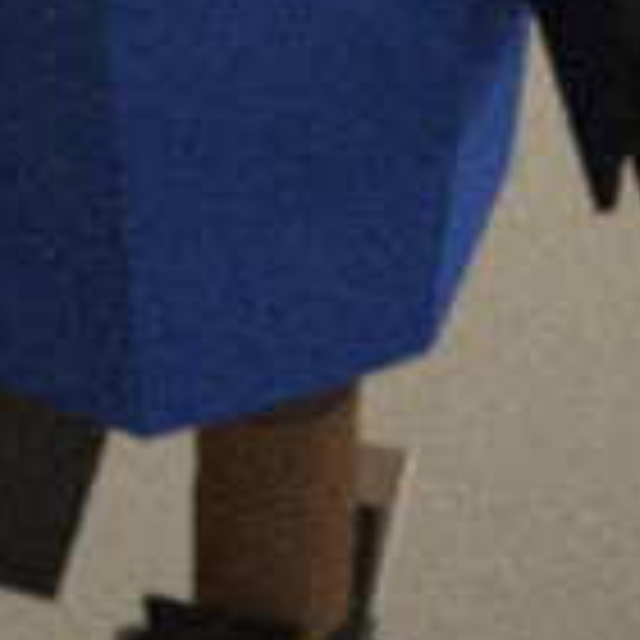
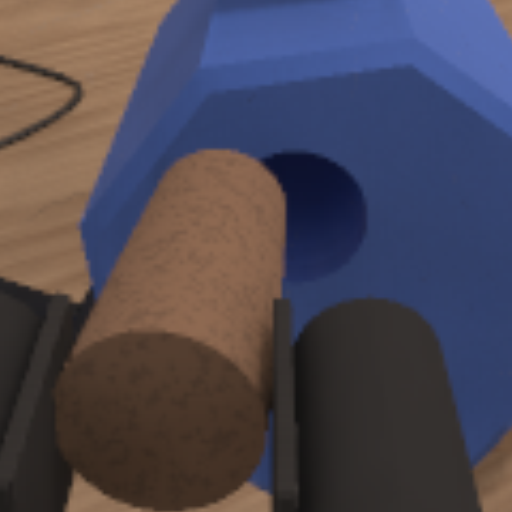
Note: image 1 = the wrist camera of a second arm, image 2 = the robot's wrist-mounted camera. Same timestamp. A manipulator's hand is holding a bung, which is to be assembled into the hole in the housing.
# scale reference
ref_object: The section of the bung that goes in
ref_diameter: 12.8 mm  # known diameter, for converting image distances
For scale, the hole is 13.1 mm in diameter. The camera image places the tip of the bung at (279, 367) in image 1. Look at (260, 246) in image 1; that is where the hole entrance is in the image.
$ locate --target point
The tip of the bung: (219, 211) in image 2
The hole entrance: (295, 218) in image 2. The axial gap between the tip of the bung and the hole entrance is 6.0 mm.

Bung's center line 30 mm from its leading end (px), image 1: (271, 569)
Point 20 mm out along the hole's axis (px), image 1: (260, 396)
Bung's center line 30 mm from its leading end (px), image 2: (168, 386)
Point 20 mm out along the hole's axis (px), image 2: (294, 319)
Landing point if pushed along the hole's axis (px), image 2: (223, 185)
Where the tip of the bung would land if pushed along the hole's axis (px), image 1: (280, 319)
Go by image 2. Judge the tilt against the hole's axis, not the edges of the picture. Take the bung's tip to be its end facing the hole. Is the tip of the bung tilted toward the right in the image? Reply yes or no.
yes
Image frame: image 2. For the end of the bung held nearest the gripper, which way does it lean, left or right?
left
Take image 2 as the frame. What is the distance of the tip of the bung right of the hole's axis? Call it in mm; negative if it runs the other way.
-6.7
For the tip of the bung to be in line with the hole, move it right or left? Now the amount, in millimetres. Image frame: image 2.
Right, 6.7 mm
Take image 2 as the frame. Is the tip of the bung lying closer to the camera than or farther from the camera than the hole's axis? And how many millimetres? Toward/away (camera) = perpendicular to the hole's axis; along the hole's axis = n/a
Closer, 2.7 mm
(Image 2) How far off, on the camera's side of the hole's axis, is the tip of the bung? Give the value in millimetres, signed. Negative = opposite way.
2.7
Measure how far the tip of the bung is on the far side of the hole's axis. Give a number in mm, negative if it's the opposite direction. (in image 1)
-7.0
